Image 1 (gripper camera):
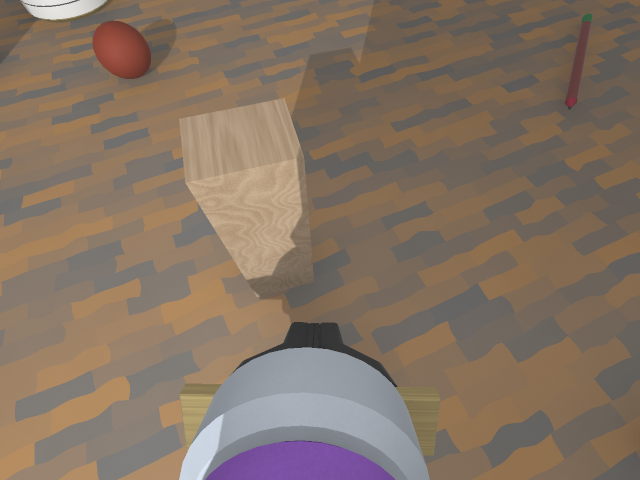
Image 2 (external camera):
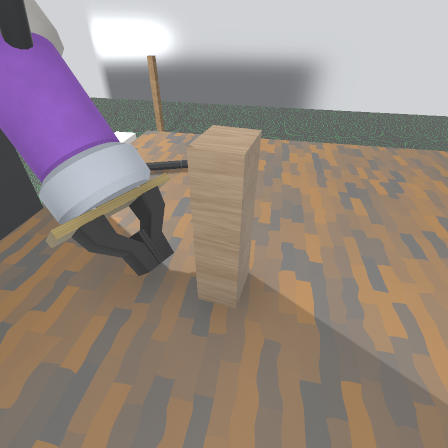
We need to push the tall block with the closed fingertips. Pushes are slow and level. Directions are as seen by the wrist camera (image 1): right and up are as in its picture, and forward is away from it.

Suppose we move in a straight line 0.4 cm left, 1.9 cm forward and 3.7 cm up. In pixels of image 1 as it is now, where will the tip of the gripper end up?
(308, 265)

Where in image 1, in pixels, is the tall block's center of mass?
(266, 224)

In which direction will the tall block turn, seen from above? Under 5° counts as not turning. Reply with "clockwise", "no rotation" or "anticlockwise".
anticlockwise
